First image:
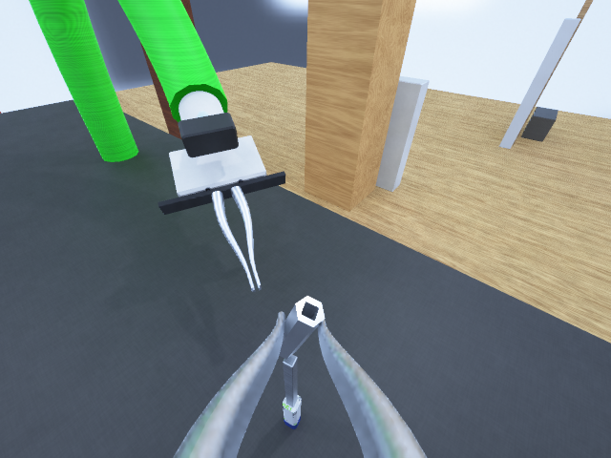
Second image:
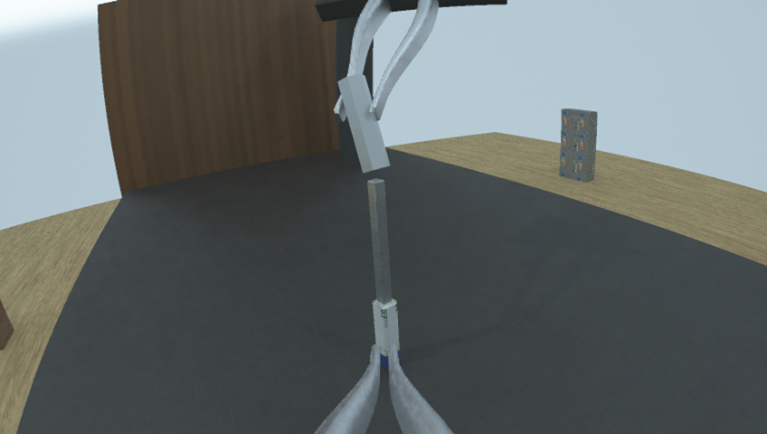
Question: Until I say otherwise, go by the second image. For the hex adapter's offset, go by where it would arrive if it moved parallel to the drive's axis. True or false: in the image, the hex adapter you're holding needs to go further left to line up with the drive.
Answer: True

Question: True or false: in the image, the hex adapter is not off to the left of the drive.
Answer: True

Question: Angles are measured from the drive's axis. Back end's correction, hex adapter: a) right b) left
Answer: a

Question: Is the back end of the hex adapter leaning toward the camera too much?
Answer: No

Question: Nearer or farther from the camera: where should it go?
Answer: farther

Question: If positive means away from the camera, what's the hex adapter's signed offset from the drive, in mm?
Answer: -5.4 mm

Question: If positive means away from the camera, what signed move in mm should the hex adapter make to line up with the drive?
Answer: +5.4 mm
